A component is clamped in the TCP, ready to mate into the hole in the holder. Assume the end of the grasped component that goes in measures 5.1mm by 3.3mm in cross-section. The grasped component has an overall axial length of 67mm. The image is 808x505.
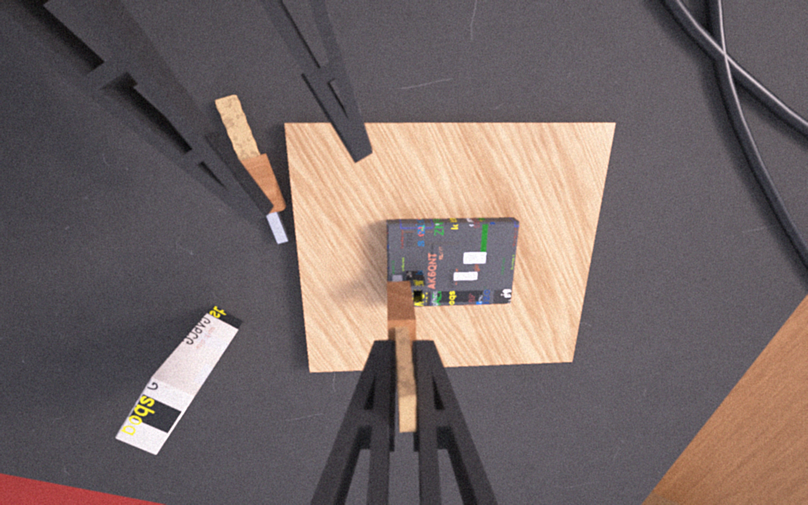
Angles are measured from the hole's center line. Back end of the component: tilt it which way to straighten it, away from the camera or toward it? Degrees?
Away from the camera, 2°

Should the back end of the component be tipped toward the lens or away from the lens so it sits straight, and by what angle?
Away from the lens, 2°

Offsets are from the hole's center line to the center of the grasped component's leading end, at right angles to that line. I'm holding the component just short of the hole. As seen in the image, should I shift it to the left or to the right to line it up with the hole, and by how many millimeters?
To the right, 7.2 mm

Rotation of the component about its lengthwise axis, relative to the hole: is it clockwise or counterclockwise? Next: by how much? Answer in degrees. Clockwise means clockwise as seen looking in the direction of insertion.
0°

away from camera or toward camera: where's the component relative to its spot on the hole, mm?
toward camera, 18.9 mm

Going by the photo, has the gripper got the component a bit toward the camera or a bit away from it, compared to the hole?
A bit toward the camera, 18.9 mm.

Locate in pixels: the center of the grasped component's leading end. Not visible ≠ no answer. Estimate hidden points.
(397, 281)

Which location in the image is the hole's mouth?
(418, 296)

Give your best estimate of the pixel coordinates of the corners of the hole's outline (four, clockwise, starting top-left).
(413, 290), (422, 290), (422, 302), (413, 302)

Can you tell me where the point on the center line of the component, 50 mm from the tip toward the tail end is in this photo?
(403, 362)

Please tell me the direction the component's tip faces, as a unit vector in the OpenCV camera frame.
[-0.05, -0.31, 0.95]

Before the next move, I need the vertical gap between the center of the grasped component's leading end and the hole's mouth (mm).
22.6 mm

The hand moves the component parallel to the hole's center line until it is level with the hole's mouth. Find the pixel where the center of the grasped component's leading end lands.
(394, 259)

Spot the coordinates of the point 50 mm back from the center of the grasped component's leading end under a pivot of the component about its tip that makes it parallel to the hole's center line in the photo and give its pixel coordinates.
(406, 368)
